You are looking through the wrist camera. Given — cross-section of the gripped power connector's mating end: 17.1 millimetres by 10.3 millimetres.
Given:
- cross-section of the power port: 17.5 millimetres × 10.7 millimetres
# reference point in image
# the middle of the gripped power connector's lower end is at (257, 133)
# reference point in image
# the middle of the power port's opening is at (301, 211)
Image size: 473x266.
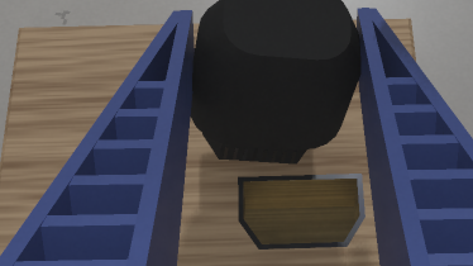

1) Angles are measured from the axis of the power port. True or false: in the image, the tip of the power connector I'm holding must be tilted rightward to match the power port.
True
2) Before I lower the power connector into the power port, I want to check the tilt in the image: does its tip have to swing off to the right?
Yes
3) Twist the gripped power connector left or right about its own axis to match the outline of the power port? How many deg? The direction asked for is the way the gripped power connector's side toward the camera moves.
right, 1 degree
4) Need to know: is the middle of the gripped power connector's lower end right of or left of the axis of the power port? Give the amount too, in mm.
left, 6.6 mm
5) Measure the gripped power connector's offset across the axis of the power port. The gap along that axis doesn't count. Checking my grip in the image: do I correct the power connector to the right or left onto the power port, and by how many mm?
Right, 6.6 mm
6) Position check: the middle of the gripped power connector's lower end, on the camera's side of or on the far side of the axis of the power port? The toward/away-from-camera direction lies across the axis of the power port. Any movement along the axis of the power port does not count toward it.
far side
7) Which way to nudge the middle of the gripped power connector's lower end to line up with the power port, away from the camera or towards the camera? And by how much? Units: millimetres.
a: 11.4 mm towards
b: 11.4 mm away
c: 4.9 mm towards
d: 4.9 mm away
a
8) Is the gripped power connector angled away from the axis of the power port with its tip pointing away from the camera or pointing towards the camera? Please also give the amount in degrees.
away, 1 degree
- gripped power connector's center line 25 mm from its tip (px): (282, 38)
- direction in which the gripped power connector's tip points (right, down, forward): [-0.17, 0.58, 0.80]
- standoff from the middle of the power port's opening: 3.9 mm
